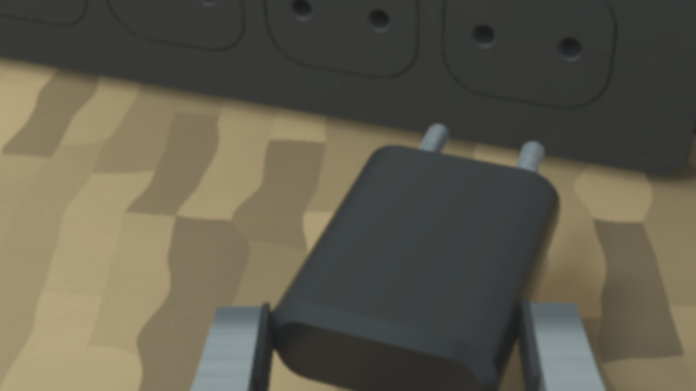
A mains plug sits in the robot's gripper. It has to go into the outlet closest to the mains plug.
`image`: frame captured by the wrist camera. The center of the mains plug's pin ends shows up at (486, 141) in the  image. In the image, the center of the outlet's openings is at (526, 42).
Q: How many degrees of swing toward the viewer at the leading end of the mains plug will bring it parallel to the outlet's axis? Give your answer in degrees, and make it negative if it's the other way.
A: 0
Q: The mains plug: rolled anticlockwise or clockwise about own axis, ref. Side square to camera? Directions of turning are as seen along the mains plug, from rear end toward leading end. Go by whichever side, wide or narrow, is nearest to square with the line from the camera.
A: Anticlockwise
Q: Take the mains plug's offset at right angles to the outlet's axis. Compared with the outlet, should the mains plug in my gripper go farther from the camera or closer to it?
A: It should go closer to the camera.
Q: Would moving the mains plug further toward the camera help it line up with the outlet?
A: Yes
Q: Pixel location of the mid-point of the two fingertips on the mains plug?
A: (395, 320)
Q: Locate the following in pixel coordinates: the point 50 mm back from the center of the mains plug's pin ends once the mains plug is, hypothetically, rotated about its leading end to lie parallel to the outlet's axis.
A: (404, 309)
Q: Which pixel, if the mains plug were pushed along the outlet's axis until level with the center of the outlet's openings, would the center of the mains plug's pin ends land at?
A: (526, 59)
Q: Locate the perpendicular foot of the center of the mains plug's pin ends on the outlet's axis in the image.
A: (486, 122)
